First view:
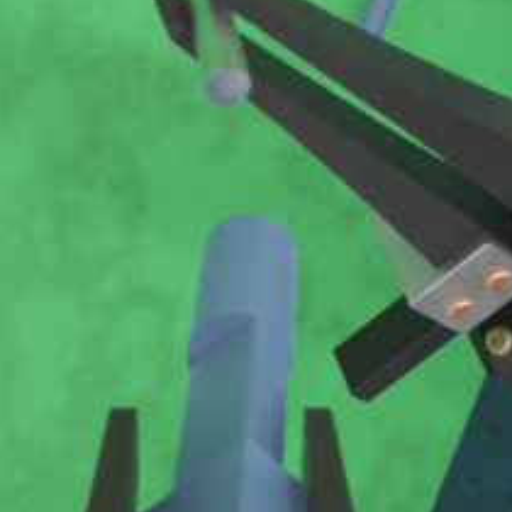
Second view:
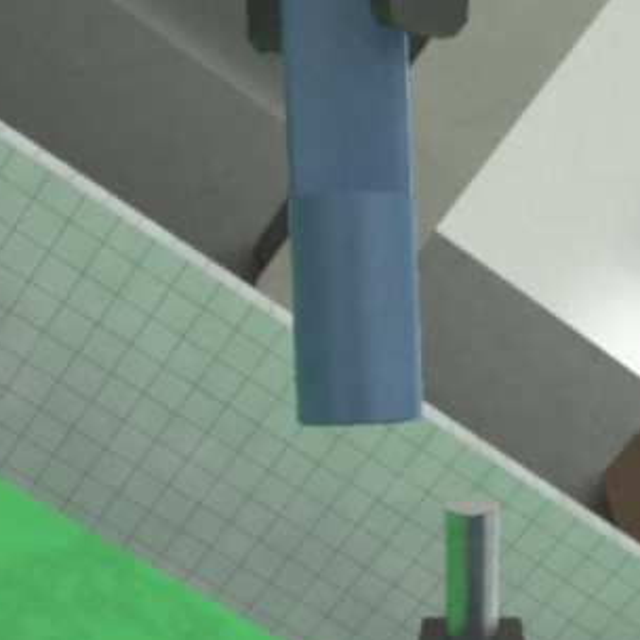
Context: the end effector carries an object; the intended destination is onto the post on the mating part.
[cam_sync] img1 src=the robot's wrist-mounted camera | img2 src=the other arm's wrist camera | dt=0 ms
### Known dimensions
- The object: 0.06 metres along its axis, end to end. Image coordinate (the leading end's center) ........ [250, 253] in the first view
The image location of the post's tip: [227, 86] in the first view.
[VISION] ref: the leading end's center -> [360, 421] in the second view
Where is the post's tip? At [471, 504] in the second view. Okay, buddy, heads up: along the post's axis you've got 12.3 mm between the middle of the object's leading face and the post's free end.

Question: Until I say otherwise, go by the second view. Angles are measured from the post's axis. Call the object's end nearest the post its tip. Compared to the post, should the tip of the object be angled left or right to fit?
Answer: Left.

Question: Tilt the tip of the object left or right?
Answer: Left

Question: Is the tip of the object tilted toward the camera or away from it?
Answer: toward

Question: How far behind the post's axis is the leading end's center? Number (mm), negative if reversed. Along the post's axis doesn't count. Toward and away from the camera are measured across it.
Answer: -11

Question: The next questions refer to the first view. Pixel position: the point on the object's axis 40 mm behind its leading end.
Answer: [225, 499]

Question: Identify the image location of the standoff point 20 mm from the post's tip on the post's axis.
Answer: [252, 194]

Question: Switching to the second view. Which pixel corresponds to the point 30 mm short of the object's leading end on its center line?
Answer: [347, 81]

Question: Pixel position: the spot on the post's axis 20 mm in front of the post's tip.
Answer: [471, 309]

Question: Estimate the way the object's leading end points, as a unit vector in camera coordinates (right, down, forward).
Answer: [0.04, 1.00, 0.00]

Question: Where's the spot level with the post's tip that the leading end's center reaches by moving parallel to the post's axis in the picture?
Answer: [363, 551]

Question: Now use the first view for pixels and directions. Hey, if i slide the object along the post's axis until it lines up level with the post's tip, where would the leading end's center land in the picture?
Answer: [236, 187]

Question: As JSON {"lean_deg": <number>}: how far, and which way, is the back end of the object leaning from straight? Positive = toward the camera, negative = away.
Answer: {"lean_deg": 11}

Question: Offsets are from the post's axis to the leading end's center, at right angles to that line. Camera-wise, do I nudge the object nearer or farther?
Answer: nearer

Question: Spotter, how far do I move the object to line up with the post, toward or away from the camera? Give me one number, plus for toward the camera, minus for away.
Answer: +15 mm
